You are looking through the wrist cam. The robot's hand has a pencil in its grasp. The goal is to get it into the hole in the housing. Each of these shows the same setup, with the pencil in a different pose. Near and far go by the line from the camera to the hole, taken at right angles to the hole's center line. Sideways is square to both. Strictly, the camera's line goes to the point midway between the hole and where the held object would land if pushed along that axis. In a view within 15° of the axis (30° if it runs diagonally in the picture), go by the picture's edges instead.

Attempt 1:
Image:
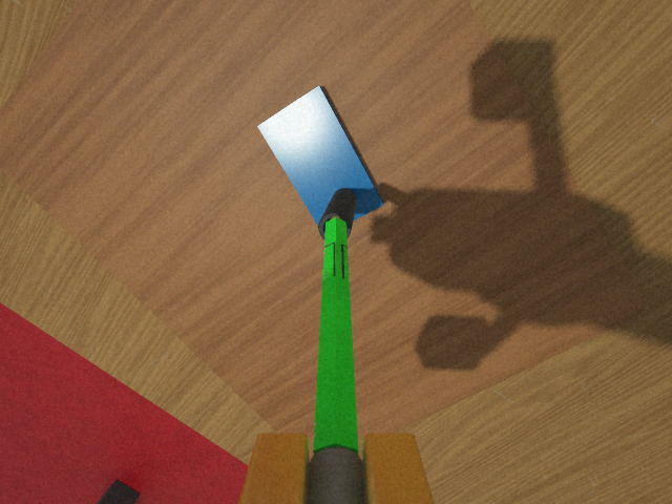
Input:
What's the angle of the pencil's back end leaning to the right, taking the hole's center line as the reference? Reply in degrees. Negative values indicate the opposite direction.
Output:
9

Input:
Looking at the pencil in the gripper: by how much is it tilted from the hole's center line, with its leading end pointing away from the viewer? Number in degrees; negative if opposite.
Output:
-6

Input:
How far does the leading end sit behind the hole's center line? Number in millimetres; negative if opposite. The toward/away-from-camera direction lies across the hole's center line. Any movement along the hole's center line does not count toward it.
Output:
-6.7

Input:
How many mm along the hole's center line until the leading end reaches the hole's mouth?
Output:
3.0 mm

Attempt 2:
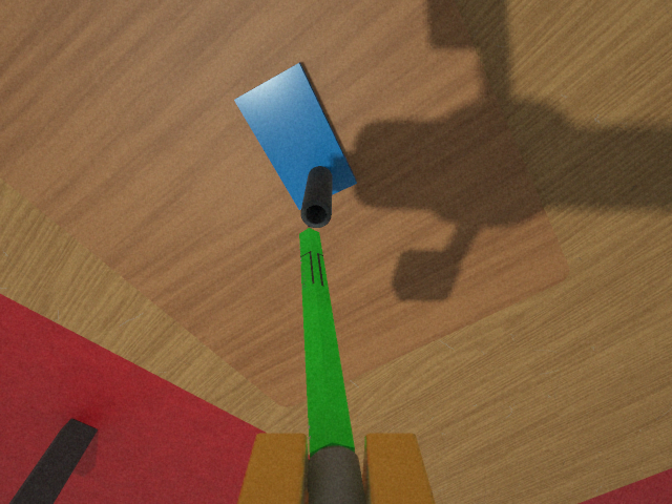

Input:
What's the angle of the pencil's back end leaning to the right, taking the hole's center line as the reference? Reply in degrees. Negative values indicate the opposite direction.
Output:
6

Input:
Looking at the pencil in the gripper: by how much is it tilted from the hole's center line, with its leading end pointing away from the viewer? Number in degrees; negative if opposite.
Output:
4

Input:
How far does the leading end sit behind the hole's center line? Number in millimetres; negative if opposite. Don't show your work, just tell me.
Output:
-1.8

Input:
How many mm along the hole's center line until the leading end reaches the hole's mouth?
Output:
16.8 mm

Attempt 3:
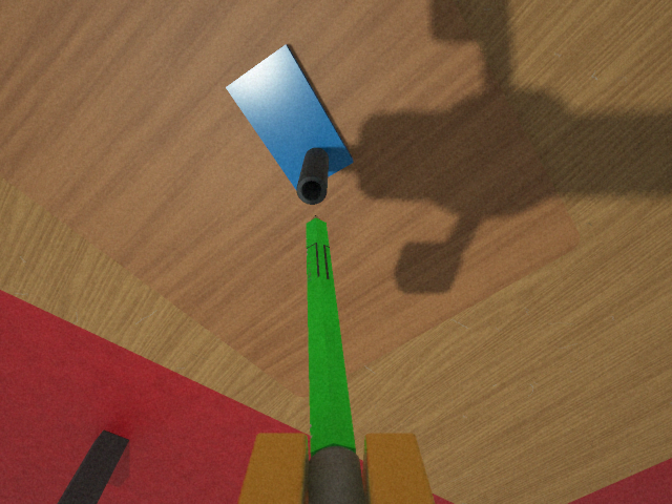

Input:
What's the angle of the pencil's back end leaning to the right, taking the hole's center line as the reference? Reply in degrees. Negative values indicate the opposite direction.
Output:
5

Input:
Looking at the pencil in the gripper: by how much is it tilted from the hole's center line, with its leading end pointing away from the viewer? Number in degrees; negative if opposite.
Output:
1

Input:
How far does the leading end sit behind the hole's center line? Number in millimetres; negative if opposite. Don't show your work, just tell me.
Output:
1.8

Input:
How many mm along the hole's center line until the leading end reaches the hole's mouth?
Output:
23.3 mm

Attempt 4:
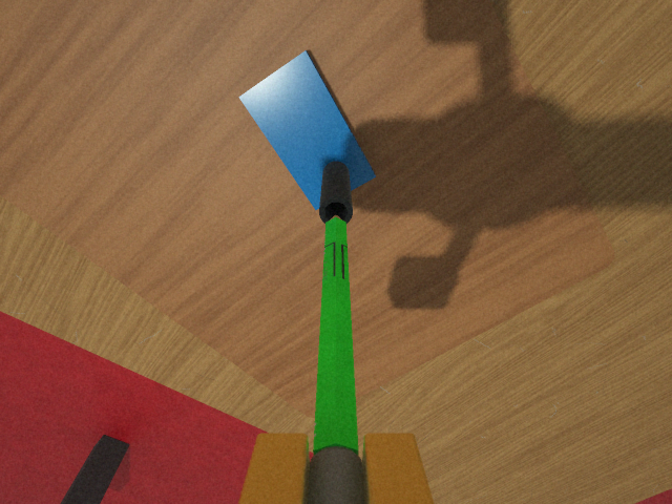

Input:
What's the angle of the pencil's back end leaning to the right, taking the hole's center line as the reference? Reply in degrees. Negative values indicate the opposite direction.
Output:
0

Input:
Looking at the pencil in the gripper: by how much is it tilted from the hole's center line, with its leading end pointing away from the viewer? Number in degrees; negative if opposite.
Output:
0

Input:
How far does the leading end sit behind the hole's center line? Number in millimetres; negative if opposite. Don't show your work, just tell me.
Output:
0.0

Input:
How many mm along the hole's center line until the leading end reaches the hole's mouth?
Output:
2.9 mm

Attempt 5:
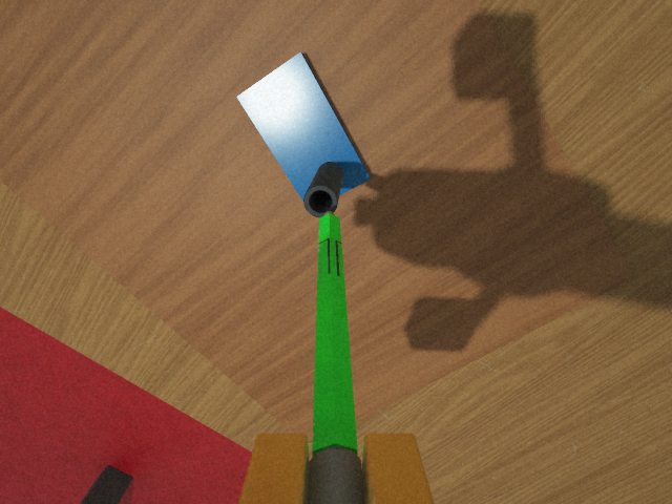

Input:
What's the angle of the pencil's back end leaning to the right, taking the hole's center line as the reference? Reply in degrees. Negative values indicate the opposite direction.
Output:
7

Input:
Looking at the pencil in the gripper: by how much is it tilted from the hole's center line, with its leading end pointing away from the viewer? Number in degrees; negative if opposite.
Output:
-5

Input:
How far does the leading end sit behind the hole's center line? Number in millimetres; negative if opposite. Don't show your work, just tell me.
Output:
1.9

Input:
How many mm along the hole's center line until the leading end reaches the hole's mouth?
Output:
2.6 mm

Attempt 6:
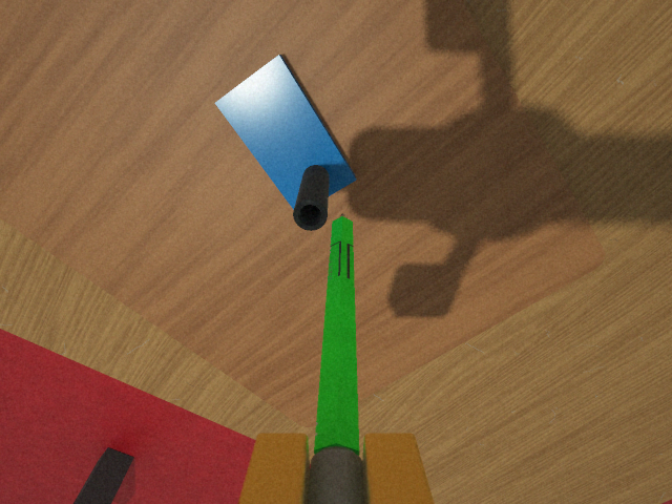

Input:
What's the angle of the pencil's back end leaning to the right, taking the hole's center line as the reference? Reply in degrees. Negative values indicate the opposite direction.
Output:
-1

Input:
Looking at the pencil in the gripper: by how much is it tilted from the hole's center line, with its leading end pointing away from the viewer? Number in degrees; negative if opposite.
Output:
-2

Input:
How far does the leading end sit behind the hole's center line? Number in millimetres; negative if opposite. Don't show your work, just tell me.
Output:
-1.6

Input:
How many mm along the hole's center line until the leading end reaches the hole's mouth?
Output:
0.4 mm

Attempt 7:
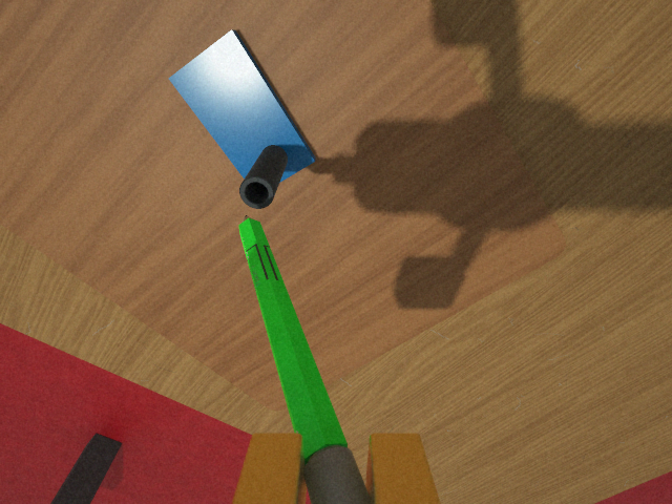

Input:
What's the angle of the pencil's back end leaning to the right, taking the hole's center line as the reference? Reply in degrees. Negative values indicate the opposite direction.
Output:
18

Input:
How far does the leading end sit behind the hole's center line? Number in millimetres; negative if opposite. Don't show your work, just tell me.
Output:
6.4

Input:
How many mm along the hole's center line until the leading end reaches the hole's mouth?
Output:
10.5 mm

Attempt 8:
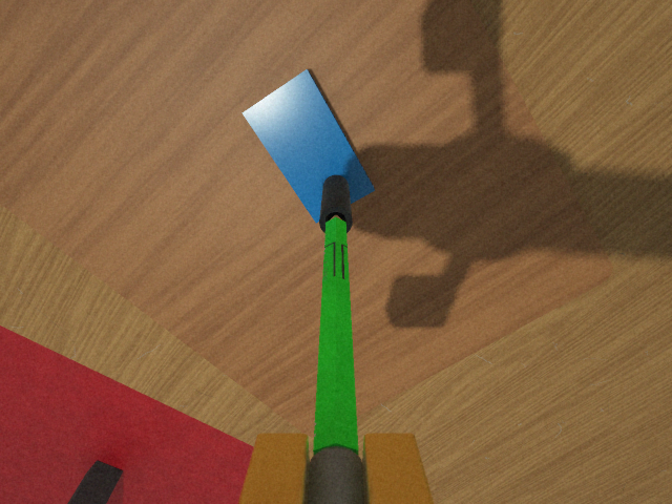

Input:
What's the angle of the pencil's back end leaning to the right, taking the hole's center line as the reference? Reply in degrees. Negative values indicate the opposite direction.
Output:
0

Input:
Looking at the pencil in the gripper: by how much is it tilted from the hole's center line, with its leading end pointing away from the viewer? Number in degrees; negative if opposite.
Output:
-3

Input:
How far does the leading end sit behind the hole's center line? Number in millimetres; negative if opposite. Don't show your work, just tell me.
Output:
-4.7

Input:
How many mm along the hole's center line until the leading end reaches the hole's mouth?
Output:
3.6 mm
